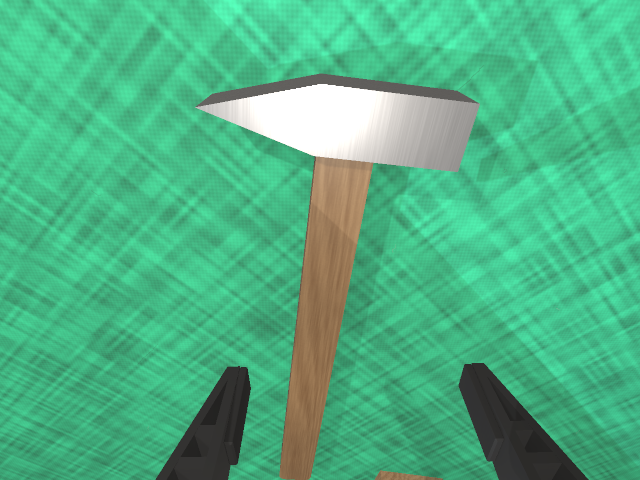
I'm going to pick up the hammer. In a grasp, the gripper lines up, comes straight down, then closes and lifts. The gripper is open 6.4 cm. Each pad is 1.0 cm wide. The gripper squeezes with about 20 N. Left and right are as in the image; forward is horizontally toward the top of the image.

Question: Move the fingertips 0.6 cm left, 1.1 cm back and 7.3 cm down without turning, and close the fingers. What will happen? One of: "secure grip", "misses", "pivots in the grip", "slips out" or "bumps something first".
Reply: pivots in the grip

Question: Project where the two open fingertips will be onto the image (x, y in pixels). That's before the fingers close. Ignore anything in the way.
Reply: (261, 266) and (393, 265)

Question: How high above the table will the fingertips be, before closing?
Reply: 1.1 cm

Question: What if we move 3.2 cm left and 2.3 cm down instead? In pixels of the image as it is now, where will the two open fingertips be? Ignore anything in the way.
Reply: (169, 323) and (349, 321)

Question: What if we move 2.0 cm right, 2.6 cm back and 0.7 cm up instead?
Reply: (314, 447) and (512, 445)

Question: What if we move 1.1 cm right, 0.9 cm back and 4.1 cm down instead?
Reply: (294, 307) and (450, 305)

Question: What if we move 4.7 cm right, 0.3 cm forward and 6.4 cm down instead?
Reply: (377, 251) and (520, 249)
